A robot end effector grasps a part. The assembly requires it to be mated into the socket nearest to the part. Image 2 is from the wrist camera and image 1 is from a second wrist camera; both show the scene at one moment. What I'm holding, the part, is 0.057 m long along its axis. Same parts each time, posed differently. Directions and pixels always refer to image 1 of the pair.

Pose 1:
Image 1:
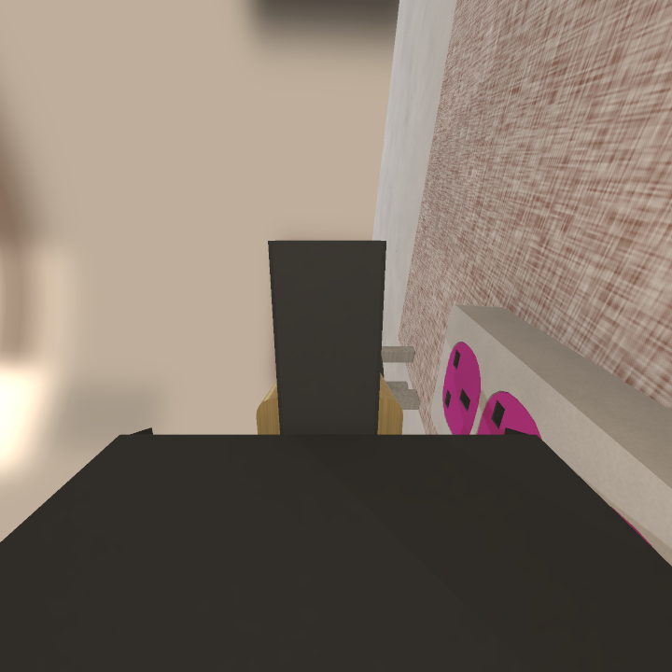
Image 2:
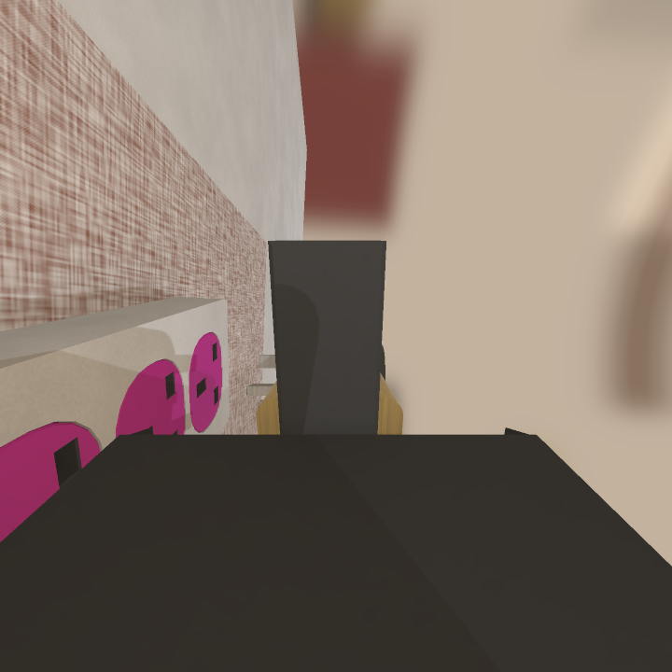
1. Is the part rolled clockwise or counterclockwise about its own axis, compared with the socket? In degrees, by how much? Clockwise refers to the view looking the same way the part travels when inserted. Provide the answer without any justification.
14° clockwise

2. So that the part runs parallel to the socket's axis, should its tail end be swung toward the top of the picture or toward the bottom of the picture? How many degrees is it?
3° up

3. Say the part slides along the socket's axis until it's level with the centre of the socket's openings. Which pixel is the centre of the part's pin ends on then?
(460, 389)

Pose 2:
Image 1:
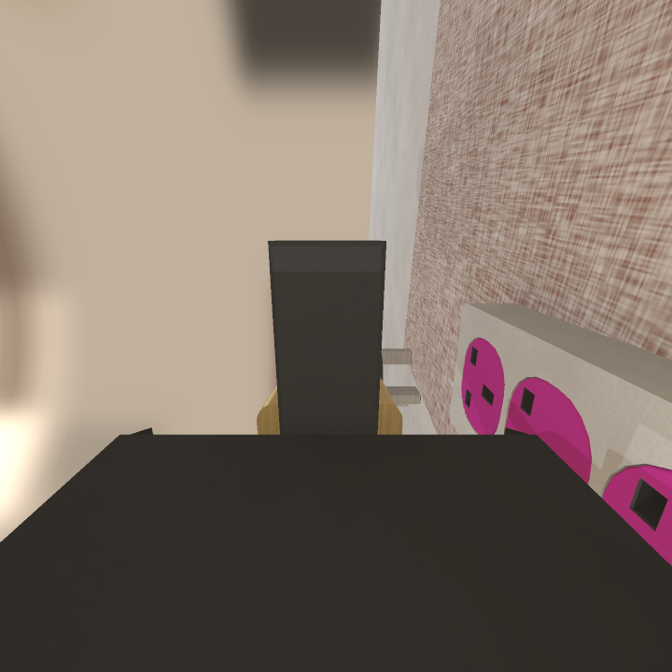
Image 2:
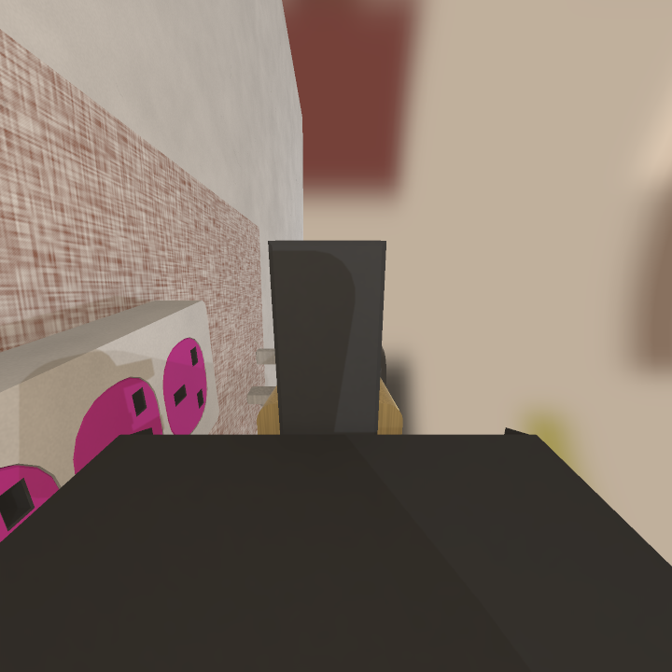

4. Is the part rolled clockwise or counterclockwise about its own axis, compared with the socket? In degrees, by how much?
0°

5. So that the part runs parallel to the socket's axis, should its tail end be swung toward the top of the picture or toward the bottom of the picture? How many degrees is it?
0°

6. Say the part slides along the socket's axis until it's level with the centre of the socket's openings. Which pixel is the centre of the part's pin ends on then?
(479, 386)

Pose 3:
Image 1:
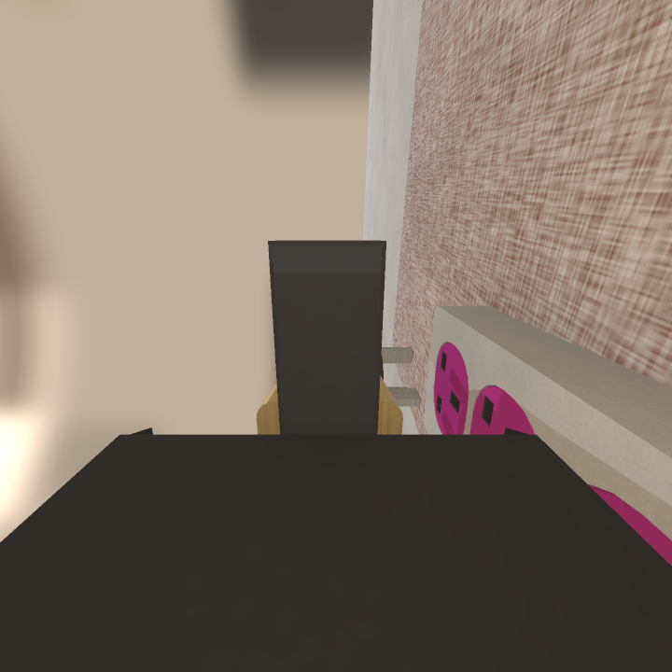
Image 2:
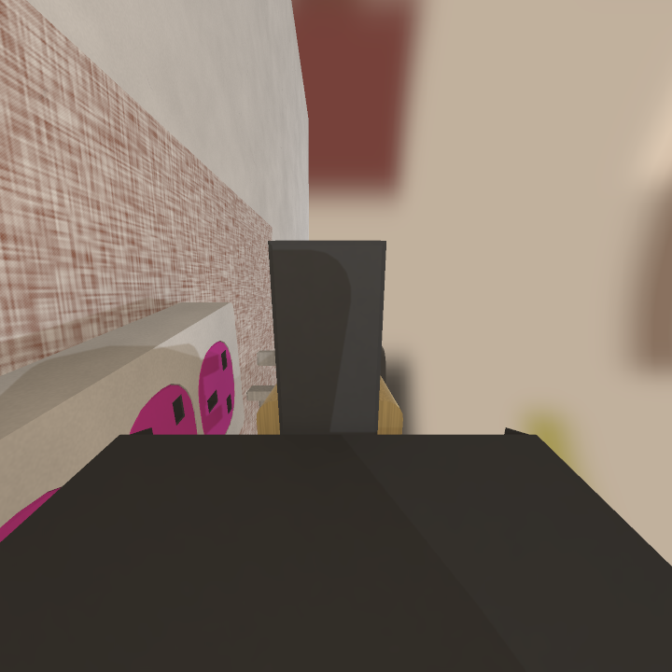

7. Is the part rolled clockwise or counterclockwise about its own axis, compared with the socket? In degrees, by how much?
7° clockwise

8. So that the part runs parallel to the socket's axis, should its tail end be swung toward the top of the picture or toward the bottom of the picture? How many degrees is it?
0°

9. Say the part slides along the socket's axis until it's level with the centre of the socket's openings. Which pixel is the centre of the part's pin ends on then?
(444, 386)

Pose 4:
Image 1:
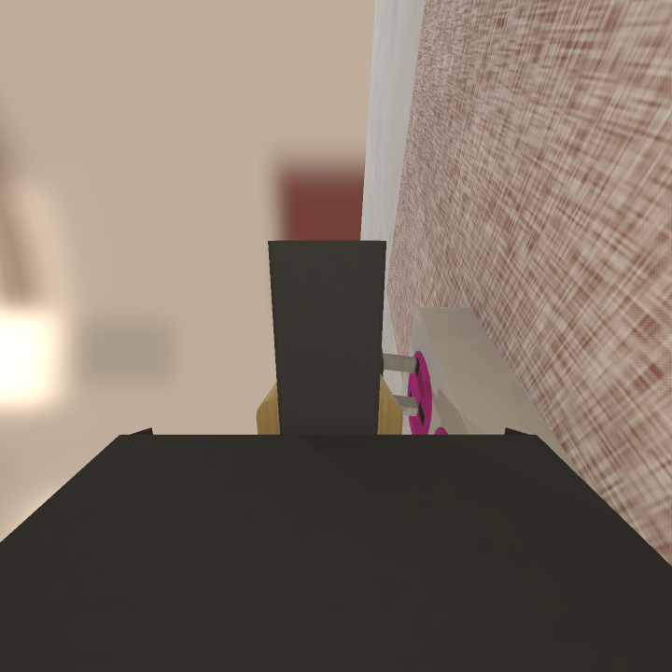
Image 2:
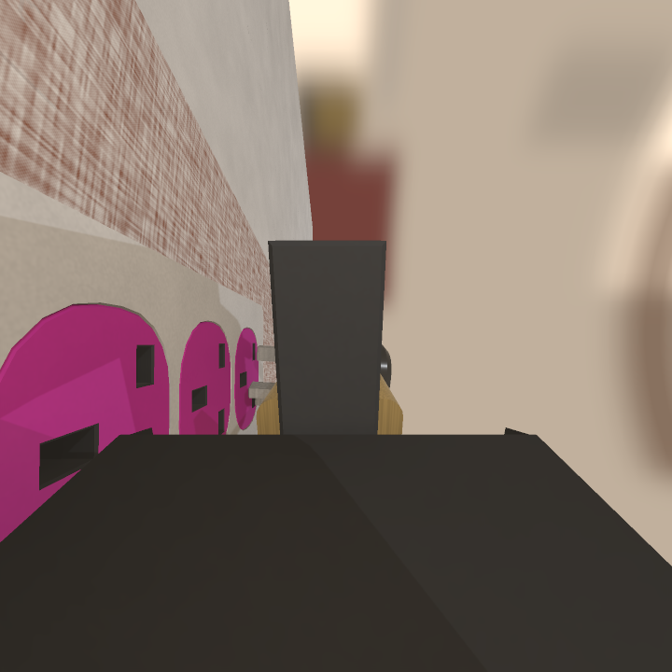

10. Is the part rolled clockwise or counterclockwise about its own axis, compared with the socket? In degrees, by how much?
13° counterclockwise

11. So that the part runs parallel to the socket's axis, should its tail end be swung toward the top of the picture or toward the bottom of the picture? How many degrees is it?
6° down

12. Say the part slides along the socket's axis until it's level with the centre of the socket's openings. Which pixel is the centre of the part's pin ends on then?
(418, 396)

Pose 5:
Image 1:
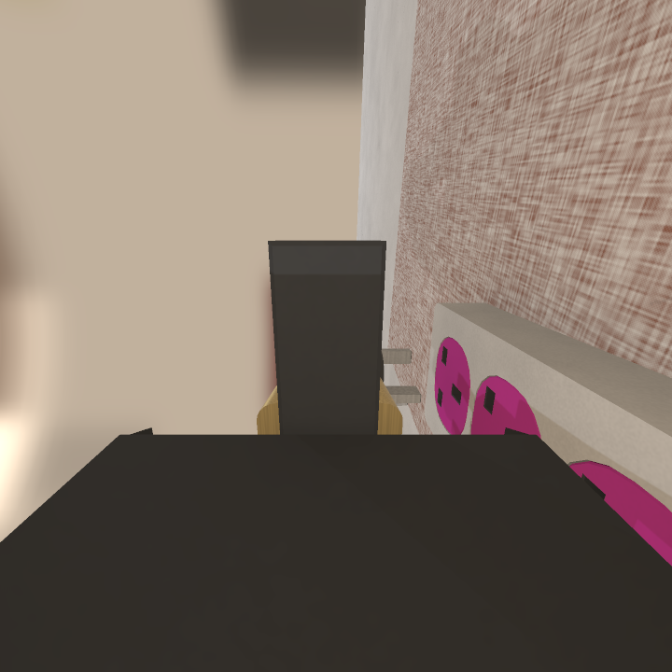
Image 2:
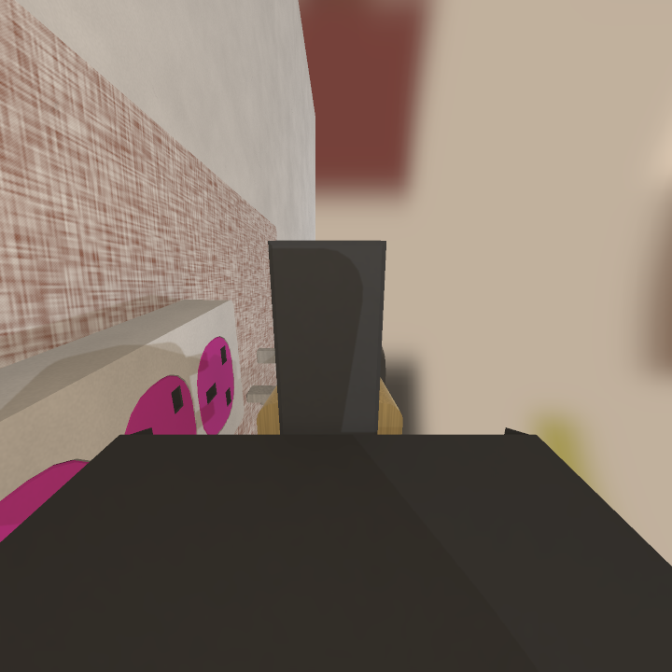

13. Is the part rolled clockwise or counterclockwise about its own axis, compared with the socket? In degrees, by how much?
0°

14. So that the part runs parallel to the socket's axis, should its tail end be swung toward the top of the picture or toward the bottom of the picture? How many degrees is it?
0°

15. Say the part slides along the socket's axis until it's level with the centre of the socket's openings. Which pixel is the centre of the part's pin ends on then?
(449, 386)

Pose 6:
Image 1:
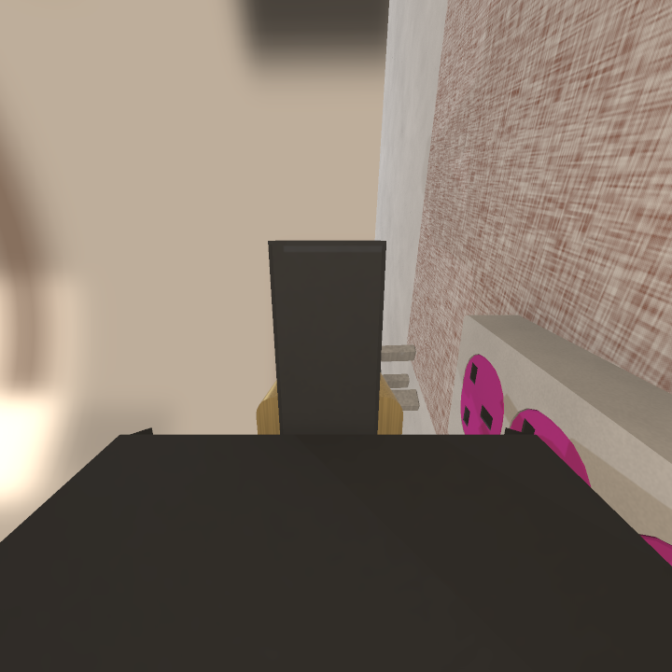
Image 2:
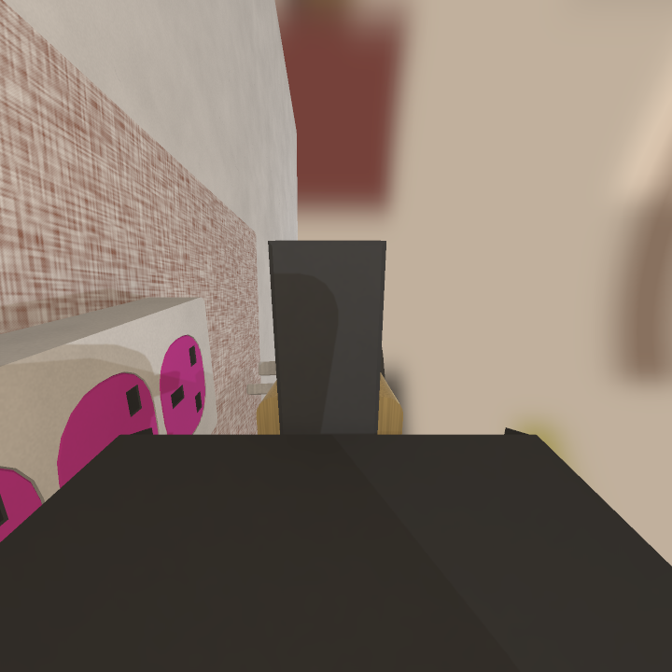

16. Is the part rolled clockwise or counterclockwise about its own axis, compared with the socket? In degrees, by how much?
28° clockwise

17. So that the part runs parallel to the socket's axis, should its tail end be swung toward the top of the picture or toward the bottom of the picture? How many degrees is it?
2° up

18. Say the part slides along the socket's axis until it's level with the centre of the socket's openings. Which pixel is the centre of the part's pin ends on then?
(472, 385)
